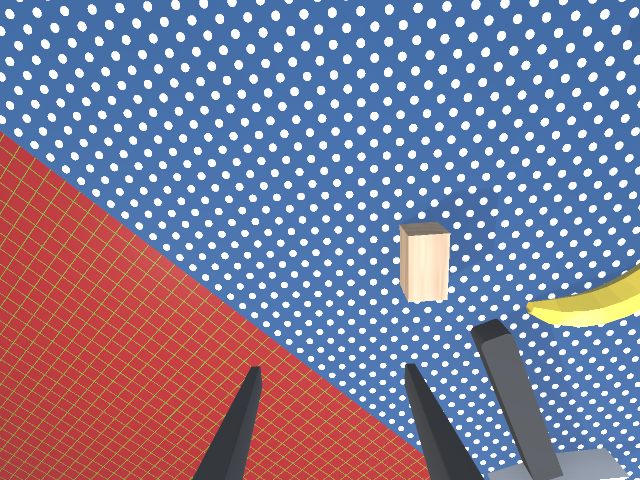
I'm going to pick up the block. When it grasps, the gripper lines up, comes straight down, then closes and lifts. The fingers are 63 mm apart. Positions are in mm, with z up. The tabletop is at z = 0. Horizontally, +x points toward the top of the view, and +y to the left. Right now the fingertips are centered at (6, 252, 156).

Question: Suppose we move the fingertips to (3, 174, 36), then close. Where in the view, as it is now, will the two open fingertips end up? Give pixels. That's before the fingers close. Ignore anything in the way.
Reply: (389, 271) and (471, 269)

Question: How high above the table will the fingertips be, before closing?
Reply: 36 mm

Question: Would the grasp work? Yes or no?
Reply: No

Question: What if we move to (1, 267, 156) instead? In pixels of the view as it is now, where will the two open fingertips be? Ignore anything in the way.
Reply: (227, 384) and (369, 382)

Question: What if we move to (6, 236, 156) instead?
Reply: (295, 376) and (439, 373)
